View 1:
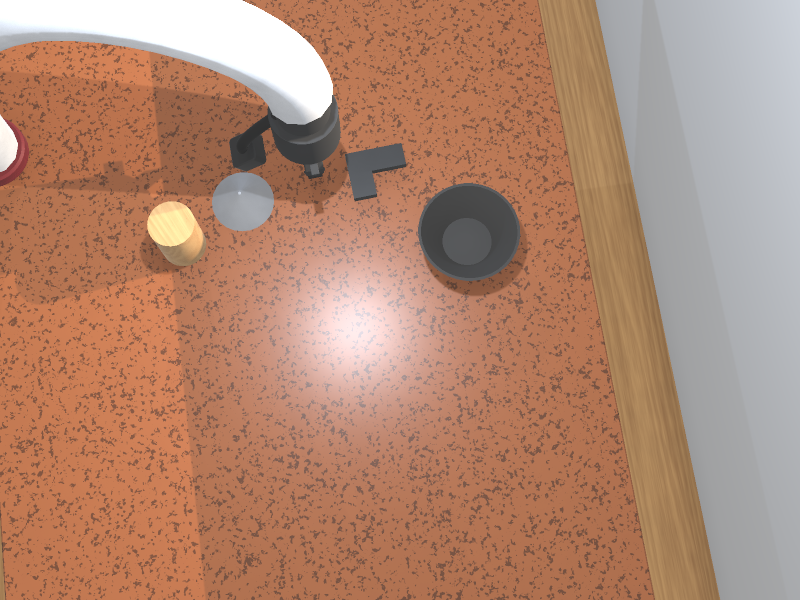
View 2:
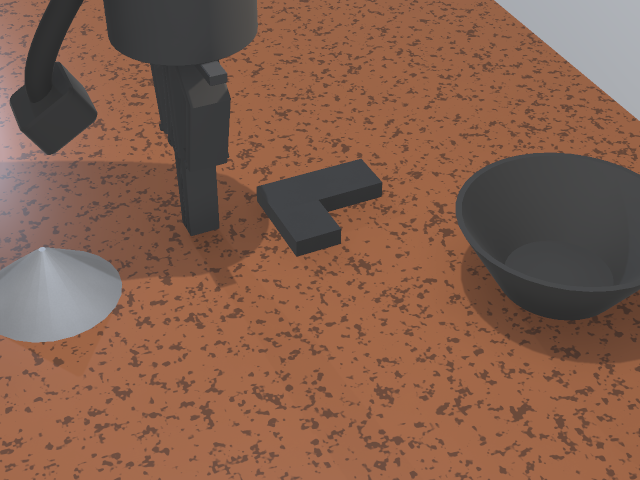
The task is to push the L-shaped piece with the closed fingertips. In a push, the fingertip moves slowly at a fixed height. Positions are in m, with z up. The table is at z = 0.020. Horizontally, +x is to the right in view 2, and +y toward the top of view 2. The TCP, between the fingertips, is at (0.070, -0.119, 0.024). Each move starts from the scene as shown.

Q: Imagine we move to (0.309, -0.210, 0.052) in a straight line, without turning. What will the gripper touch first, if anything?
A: The L-shaped piece

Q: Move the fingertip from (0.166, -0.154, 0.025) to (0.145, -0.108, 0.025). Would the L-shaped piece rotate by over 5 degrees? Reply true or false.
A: false

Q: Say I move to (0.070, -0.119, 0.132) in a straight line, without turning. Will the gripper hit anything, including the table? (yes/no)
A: no

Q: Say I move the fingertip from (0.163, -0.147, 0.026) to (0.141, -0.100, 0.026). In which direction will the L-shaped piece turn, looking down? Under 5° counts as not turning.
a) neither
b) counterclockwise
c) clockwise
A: a

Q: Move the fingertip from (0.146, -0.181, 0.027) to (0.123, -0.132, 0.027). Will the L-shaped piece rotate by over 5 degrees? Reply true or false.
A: true

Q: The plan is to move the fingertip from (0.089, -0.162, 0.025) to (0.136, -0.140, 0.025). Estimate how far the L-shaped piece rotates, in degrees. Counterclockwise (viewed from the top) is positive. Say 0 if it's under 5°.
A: 16
